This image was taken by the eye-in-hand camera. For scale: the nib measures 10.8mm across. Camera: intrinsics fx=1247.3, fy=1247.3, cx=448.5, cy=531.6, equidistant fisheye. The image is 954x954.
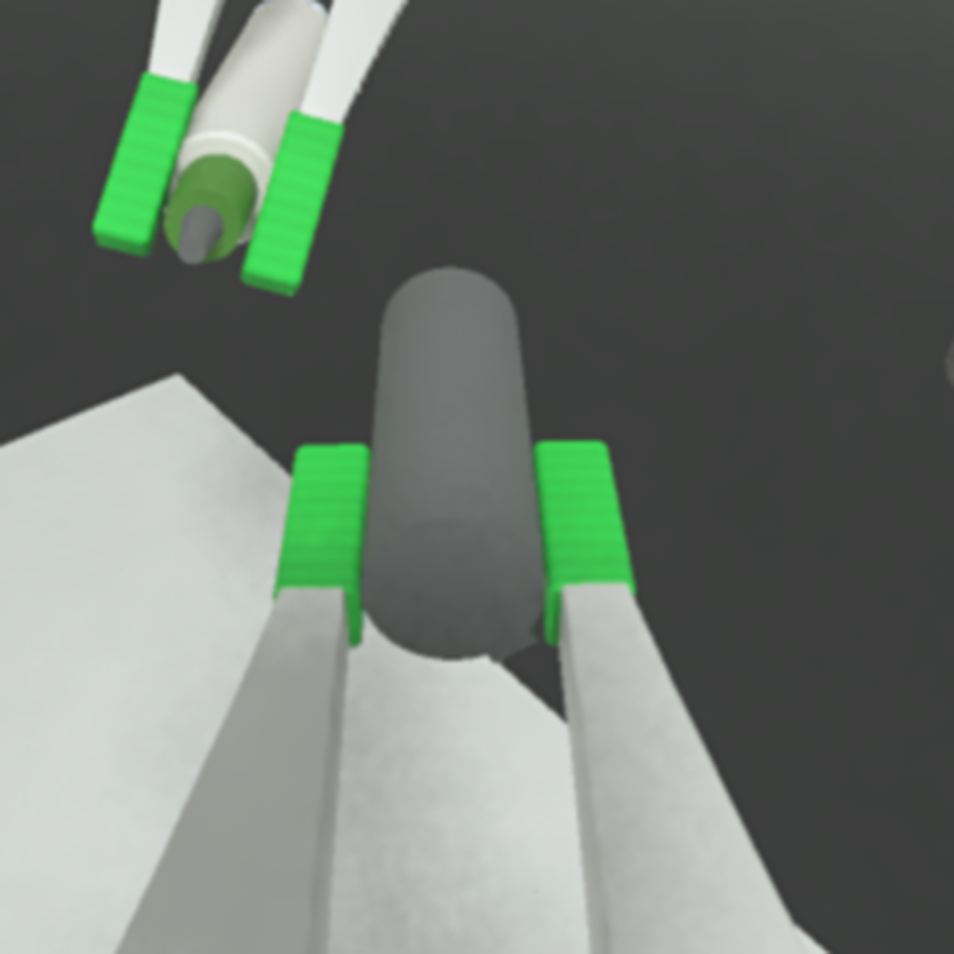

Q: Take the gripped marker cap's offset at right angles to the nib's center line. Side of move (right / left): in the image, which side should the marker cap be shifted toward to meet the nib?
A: Left
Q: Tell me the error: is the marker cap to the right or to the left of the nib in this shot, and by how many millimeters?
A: To the right, 31.7 millimeters
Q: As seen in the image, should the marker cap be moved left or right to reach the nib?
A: Left
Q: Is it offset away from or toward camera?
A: Away
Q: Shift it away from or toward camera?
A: Toward
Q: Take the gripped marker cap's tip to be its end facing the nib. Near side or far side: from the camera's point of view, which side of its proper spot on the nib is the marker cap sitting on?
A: Far side
